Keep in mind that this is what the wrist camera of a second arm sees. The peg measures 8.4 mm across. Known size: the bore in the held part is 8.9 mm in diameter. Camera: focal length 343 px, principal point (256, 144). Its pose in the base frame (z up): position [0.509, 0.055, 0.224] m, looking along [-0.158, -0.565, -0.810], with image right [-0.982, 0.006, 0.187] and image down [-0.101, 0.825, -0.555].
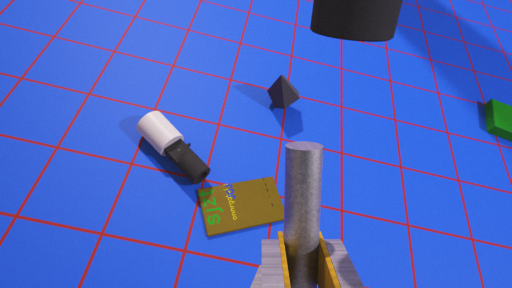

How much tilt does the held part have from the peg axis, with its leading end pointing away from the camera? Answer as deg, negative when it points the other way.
13

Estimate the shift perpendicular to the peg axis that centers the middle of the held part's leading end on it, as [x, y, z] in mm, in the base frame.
[7.0, -3.2, -4.3]
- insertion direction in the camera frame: [0.00, 0.97, 0.23]
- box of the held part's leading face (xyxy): [310, 26, 393, 42]

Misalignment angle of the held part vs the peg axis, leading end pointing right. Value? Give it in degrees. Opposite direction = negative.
-6

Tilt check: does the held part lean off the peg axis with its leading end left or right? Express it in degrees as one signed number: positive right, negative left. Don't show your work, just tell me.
-6

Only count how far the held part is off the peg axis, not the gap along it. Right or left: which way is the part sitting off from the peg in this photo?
right

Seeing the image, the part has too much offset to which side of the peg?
The right

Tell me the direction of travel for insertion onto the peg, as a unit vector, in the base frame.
[-0.14, 0.67, -0.73]

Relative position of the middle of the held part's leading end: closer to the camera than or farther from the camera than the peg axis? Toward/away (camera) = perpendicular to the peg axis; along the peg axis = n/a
closer
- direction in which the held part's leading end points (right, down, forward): [-0.06, 0.88, 0.47]
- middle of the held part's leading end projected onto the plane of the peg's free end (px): (343, 150)

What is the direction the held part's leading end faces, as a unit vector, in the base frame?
[-0.10, 0.47, -0.88]
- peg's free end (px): (304, 145)
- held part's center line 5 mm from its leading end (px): (355, 5)
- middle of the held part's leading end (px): (350, 33)
